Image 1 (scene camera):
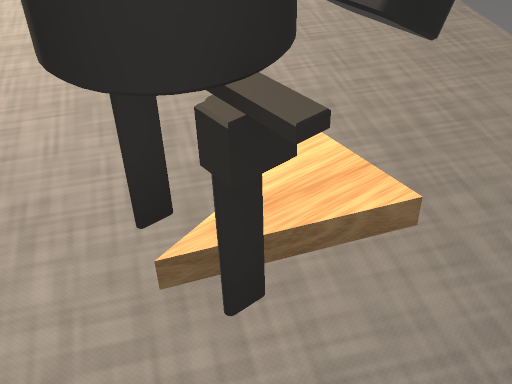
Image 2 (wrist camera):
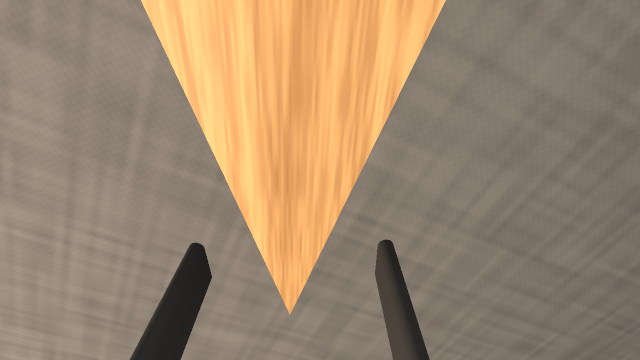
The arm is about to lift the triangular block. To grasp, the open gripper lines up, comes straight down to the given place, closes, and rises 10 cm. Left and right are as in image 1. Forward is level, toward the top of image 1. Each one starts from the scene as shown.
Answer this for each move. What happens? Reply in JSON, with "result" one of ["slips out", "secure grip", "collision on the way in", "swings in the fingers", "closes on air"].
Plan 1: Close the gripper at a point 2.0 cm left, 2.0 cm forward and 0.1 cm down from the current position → {"result": "collision on the way in"}
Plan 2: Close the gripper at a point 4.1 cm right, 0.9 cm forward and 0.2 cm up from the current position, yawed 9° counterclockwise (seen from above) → {"result": "collision on the way in"}
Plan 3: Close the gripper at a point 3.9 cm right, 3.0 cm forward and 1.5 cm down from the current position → {"result": "collision on the way in"}
